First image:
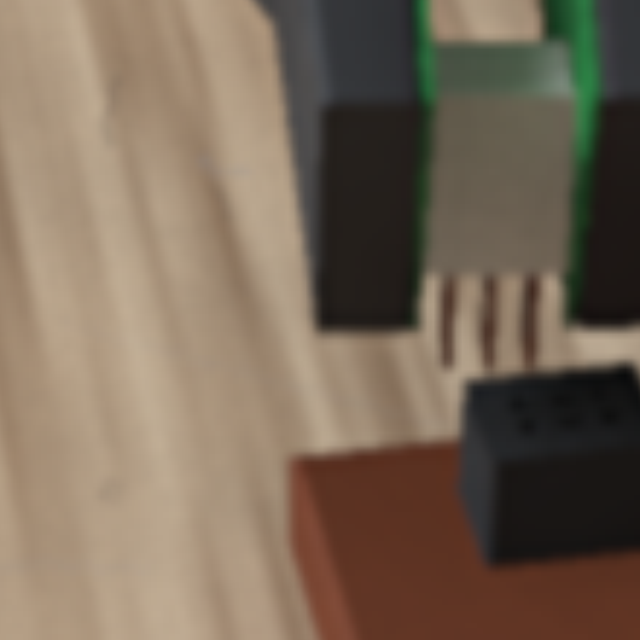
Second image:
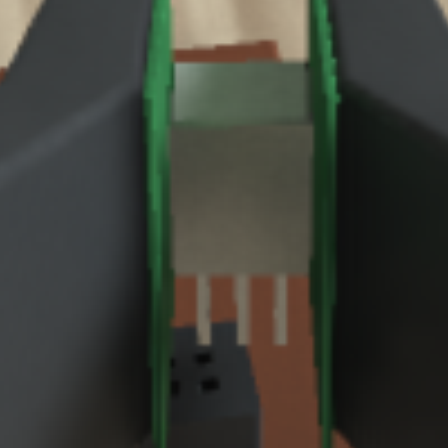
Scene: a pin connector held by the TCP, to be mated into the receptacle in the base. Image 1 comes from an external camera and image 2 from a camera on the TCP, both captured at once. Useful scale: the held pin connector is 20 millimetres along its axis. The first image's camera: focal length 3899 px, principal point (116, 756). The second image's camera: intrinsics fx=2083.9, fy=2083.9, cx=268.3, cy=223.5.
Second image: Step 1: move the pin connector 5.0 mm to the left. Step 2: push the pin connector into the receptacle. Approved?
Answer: Not yet. Twist the pin connector 9° anticlockwise, as seen from its top. Then make that move, and slide it straight in.
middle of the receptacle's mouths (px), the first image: (564, 409)
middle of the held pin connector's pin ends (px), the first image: (486, 353)
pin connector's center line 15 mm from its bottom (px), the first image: (495, 144)
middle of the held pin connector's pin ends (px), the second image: (242, 326)
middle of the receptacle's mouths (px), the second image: (169, 375)
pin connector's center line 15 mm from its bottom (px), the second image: (240, 157)
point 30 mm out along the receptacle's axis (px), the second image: (154, 25)
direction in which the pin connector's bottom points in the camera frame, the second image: [0.00, 0.73, 0.68]
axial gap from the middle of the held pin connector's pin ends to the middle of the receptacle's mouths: 4.5 mm
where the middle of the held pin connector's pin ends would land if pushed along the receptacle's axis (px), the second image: (242, 372)
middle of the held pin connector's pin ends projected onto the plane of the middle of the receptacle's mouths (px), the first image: (484, 412)
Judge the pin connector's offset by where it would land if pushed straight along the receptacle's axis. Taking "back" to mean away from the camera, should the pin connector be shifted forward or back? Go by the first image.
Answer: back
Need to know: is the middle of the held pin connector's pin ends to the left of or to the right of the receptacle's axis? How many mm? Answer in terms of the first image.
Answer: 5.0 mm left
